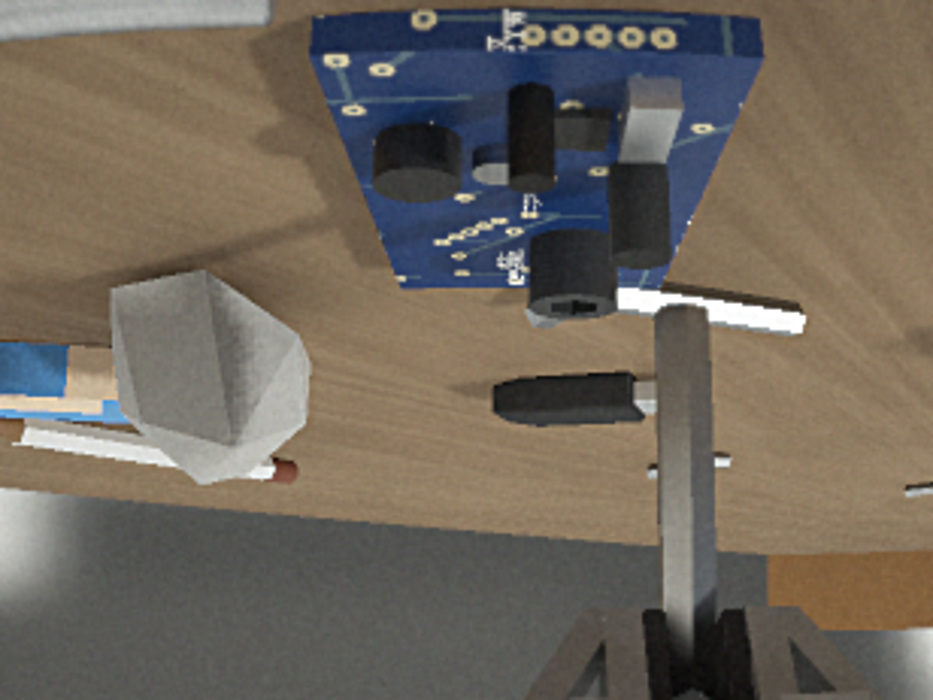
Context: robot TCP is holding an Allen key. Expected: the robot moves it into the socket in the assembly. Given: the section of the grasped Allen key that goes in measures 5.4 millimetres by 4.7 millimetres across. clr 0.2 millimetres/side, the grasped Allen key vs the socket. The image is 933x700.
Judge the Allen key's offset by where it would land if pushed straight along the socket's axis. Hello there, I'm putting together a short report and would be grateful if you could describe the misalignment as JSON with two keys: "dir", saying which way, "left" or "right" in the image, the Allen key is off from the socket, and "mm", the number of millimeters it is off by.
{"dir": "right", "mm": 10.5}
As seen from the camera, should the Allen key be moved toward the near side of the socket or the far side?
far
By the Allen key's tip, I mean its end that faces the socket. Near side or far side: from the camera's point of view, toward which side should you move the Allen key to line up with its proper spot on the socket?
Far side
